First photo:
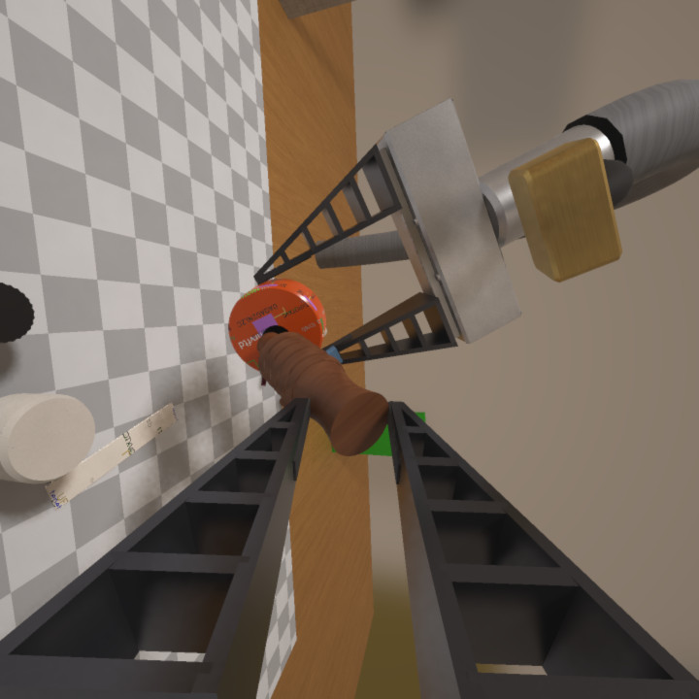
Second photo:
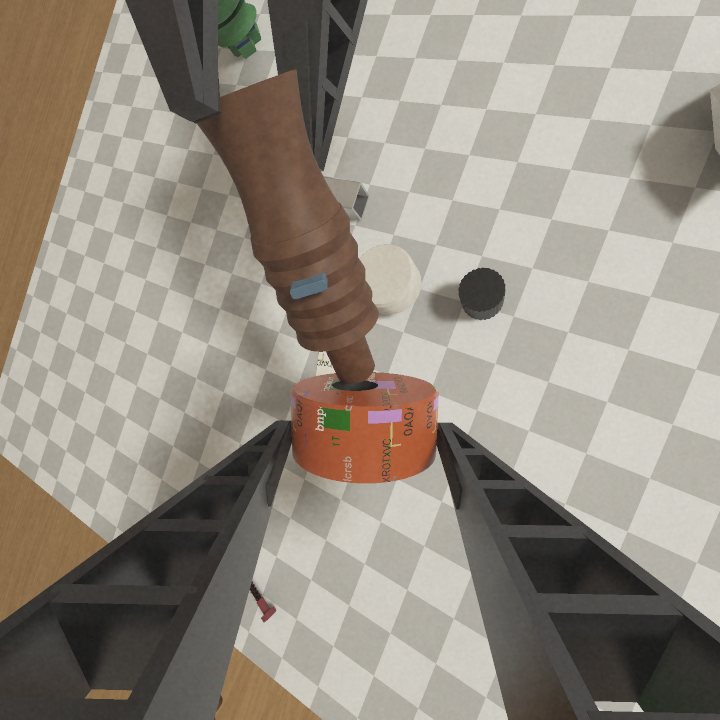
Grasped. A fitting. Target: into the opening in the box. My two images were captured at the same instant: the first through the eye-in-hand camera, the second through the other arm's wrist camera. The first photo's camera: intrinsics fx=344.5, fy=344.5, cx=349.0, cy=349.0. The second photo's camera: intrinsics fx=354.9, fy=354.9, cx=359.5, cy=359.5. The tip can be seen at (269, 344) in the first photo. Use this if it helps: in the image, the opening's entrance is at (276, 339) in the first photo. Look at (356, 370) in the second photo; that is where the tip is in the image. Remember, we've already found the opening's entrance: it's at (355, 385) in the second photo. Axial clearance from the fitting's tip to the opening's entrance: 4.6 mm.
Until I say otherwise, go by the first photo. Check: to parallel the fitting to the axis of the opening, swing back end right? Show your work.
Tip at (269, 344)
50 mm back along its center line: (313, 382)
If it were straight, that would be at (240, 388)
The difference has a component of 67.7 px right
At about 2.38 px/mm, that's 67.7 / 2.38 = 28.4 mm
Its back end leans asin(28.4 / 50) = 35° that way, so its tip points left
=> No
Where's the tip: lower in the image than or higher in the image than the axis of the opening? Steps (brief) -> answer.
Tip at (269, 344), opening at (276, 339)
Gap along the axis ≈ 4.6 mm
Pushed straight in, it lands at (271, 341)
Its miss has a component of 2.1 px down in the image
Scale that way ≈ 1.71 px/mm
Offset = 2.1 / 1.71 = 1.2 mm
=> Lower
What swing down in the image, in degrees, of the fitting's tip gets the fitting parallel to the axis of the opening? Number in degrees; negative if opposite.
2
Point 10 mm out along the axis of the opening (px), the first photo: (272, 346)
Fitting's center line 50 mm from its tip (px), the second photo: (304, 243)
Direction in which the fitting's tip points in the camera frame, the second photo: [0.28, 0.73, 0.62]
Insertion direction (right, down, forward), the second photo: [-0.01, 0.99, 0.17]
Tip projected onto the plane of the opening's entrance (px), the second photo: (356, 382)
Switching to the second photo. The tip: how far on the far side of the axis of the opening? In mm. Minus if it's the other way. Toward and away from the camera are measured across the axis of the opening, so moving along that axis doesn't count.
3.4
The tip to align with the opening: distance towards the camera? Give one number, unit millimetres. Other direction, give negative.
3.4
